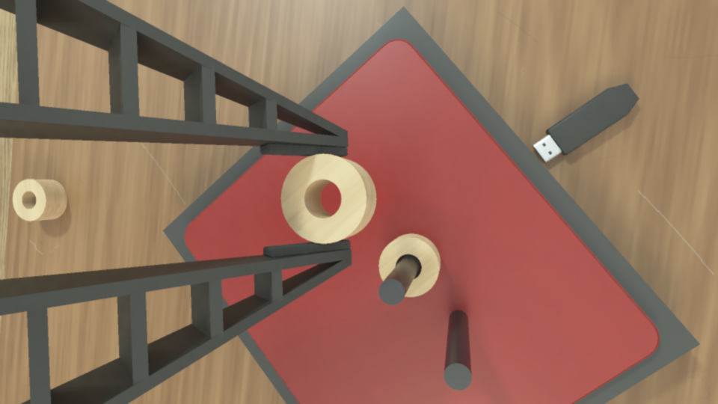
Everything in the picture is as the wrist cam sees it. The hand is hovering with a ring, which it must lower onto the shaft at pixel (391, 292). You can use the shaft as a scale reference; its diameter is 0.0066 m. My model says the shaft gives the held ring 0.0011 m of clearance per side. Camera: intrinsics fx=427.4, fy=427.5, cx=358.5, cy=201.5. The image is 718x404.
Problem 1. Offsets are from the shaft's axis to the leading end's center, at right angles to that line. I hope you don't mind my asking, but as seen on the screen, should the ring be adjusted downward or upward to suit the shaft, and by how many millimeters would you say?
Downward, 23.4 mm

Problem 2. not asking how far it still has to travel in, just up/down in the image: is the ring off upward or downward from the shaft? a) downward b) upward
b

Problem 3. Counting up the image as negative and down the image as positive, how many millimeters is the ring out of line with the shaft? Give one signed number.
-23.4 mm

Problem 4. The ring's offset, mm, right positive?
-13.1 mm

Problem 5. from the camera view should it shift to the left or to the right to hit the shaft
to the right
